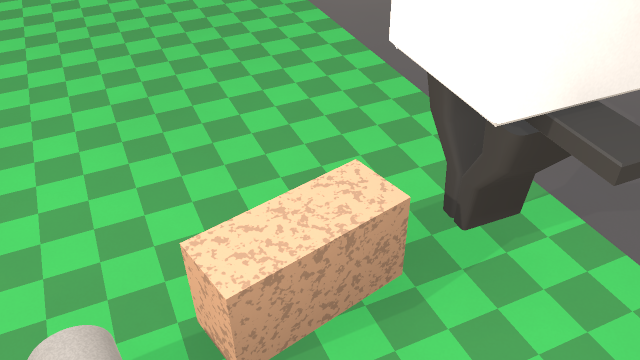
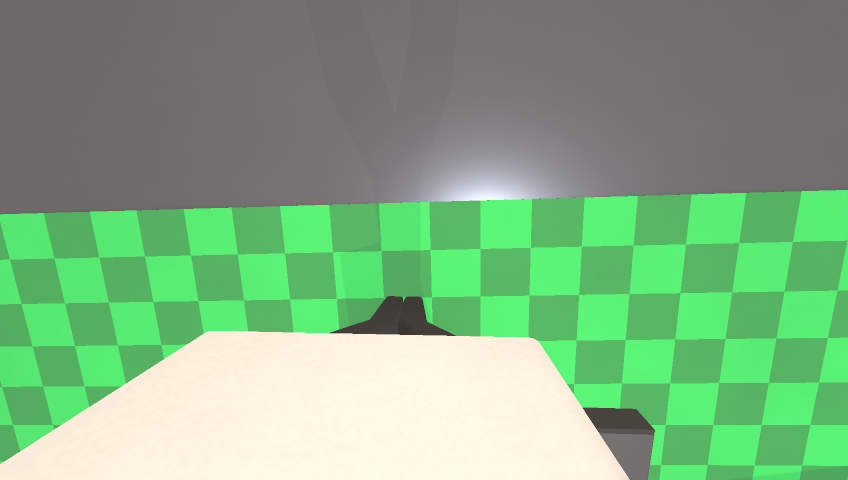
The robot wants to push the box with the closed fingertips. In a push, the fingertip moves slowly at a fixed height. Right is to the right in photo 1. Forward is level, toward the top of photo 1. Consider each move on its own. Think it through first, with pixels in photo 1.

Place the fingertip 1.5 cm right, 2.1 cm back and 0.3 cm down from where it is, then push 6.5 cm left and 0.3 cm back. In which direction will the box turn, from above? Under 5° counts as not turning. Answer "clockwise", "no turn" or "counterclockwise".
Center of mass: [302, 260]
Path: [544, 261] to [330, 271]
The line of the push goes through the center of mass.
The fingertip meets that side 55° from head-on, so it slides along it, and the force ends up right of the center of mass.
That turns it counterclockwise.
Answer: counterclockwise

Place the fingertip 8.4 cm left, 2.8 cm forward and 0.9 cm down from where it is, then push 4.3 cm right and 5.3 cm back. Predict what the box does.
Center of mass: [302, 260]
Path: [240, 182] to [361, 286]
Looking along the push, its line passes 1.3 cm left of the center of mass.
Pushing on the left turns it clockwise.
Answer: It slides, and turns clockwise by about 40° (seen from above).
